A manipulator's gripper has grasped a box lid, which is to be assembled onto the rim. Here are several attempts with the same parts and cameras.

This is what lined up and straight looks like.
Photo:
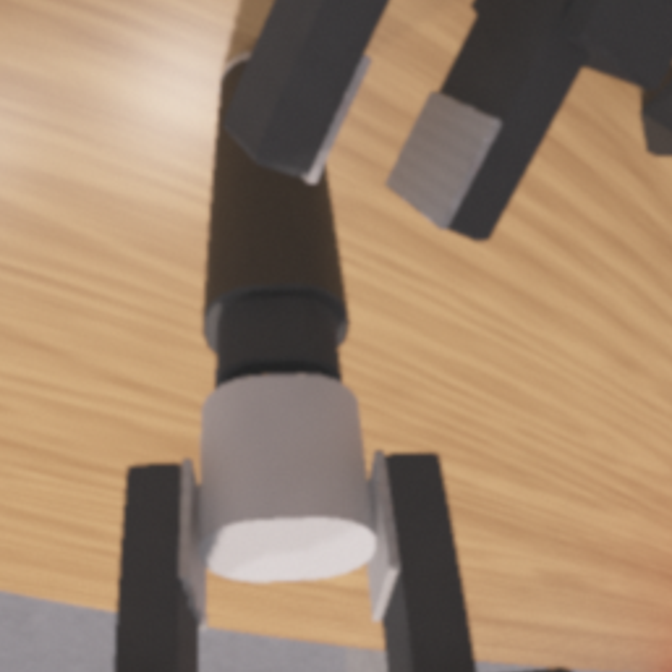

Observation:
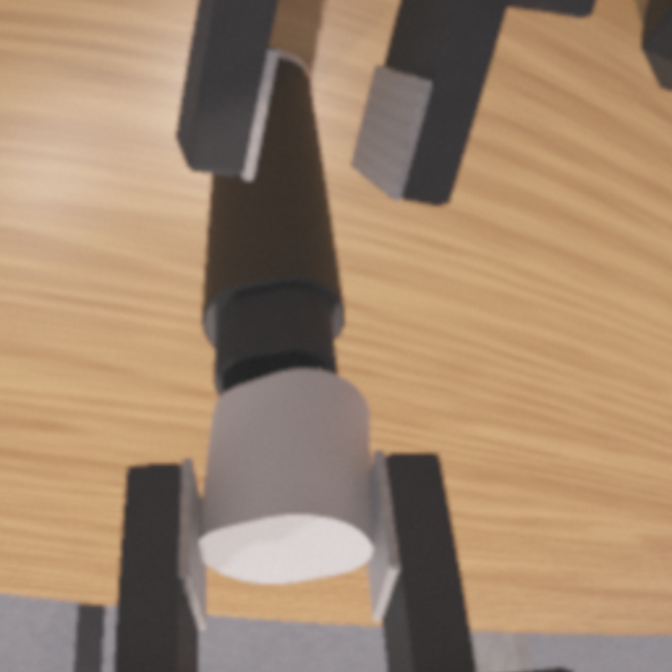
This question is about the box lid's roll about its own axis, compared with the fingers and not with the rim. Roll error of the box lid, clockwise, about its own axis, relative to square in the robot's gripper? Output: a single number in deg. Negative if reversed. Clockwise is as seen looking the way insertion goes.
-29
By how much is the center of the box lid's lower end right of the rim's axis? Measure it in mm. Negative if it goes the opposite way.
2.2
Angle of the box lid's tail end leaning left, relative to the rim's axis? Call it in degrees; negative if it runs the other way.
5
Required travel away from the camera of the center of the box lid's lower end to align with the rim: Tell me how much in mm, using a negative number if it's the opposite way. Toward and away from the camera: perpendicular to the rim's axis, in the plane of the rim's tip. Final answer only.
1.6
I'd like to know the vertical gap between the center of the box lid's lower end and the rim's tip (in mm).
8.7 mm
